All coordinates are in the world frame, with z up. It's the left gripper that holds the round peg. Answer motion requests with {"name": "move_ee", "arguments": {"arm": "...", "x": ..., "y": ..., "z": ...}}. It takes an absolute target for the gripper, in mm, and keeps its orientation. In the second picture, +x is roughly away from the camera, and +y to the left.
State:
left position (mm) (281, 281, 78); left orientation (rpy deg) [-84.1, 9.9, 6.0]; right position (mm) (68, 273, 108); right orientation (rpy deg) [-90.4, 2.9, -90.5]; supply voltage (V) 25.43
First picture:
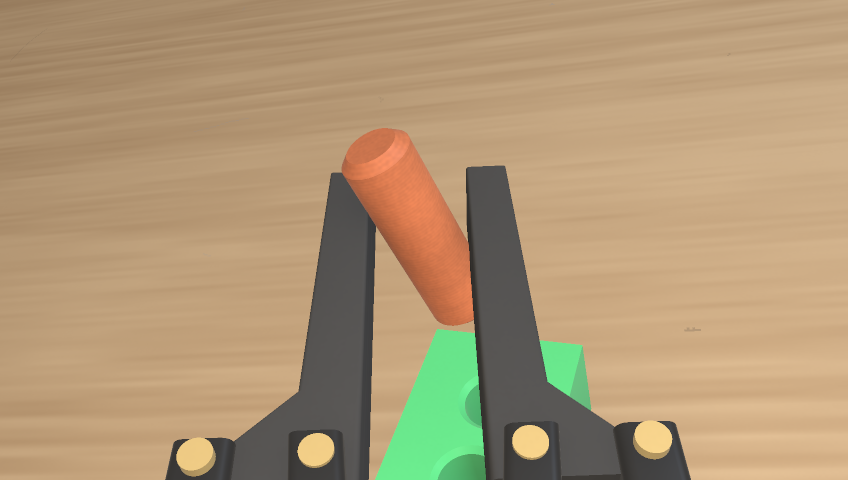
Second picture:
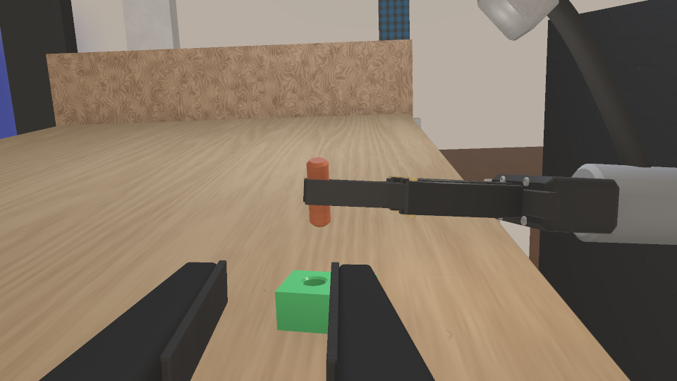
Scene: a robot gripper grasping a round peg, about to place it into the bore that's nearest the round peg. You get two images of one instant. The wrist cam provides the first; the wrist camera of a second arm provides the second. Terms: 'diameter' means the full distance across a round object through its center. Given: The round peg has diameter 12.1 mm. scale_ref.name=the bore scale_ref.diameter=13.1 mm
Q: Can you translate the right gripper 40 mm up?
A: {"name": "move_ee", "arguments": {"arm": "right", "x": 68, "y": 273, "z": 148}}
